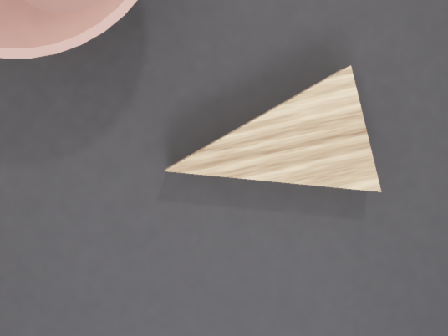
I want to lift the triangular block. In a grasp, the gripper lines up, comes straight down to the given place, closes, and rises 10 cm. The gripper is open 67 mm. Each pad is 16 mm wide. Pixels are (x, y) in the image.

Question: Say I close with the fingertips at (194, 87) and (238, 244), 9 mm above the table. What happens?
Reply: It's held firmly, and lifts cleanly.
